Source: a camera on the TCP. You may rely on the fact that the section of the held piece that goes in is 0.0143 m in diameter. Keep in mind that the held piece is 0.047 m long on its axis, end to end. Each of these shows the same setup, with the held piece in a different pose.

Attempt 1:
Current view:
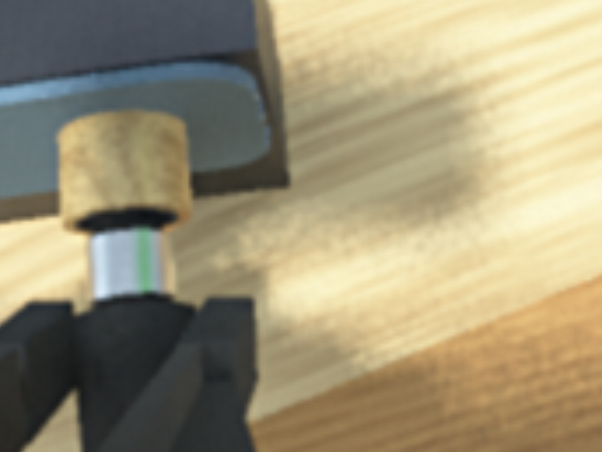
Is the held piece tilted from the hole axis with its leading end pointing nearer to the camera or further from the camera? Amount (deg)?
0°
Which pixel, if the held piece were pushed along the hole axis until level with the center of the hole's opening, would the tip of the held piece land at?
(126, 221)
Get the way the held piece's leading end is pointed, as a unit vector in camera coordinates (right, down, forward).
[-0.12, -0.99, 0.08]

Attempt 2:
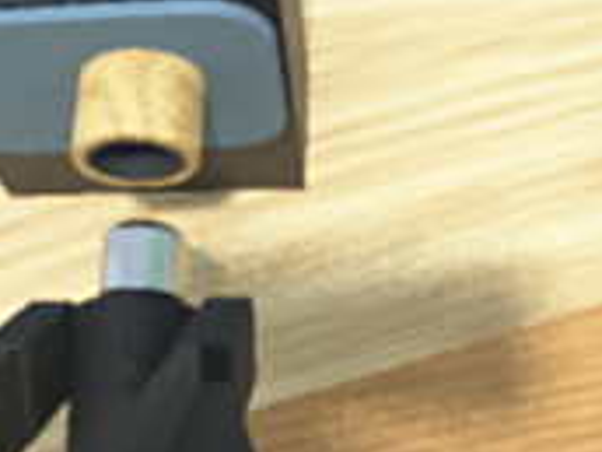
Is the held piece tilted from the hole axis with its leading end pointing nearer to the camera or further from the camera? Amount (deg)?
Nearer, 1°
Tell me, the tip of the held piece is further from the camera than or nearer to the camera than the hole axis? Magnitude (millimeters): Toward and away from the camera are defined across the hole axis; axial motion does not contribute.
Further, 2.3 mm
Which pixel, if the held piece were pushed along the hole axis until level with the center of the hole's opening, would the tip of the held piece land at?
(150, 168)
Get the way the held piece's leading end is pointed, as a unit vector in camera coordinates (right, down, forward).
[0.00, -0.98, 0.20]

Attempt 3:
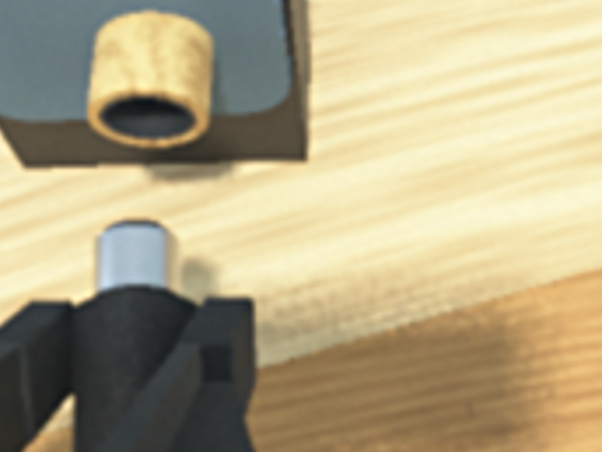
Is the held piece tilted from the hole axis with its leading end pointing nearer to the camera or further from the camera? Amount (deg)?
Further, 1°
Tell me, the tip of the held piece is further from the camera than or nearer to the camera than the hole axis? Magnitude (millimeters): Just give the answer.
Nearer, 2.7 mm
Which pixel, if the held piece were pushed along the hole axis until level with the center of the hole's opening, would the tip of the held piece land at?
(146, 111)
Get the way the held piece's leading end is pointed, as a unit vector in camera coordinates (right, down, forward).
[-0.09, -0.97, 0.24]
